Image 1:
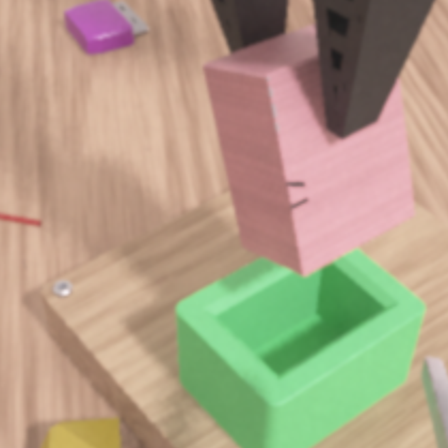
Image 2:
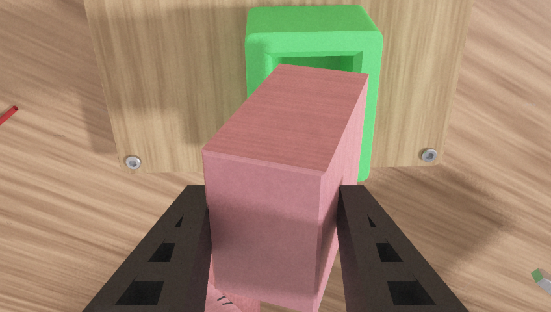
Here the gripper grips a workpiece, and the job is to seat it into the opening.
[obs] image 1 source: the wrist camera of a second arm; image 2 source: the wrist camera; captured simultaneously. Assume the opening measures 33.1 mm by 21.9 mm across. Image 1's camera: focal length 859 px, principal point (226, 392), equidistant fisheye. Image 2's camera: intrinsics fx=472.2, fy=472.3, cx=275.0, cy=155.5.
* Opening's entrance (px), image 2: (312, 114)
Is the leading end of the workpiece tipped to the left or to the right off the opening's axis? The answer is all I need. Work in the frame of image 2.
Right
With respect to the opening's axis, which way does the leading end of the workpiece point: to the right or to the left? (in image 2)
Right
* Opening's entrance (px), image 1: (302, 305)
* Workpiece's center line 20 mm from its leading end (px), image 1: (315, 146)
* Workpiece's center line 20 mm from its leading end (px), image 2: (297, 173)
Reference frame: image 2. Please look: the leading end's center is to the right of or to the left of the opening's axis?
Right
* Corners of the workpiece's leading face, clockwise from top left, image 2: (282, 65), (366, 75), (354, 188), (282, 174)
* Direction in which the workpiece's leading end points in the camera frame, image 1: [0.20, 0.78, 0.59]
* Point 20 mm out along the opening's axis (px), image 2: (319, 151)
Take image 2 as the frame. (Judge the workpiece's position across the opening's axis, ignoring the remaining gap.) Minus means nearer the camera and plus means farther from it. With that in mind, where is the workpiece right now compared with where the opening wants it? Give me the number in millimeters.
-5 mm
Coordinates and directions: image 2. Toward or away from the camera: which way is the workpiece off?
Toward the camera
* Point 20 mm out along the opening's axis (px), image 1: (309, 240)
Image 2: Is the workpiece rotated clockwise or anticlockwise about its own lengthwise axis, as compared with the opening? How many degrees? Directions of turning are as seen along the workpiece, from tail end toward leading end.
1 degree clockwise
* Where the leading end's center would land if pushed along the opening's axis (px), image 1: (321, 295)
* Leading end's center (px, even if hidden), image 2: (320, 129)
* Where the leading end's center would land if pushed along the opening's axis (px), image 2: (313, 96)
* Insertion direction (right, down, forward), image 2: [-0.02, -0.52, 0.85]
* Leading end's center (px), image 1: (329, 233)
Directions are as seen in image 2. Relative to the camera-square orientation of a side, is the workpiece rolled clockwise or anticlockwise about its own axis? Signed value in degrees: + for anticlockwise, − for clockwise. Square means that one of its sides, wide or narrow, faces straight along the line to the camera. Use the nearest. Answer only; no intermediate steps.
22
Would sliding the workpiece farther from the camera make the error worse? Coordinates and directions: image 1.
Yes
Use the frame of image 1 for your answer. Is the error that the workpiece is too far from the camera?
Yes
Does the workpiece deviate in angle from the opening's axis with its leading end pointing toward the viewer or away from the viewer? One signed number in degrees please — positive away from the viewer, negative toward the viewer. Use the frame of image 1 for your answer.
-14
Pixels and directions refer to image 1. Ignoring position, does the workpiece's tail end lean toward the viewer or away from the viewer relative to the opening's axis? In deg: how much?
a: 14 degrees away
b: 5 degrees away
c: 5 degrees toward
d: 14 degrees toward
a
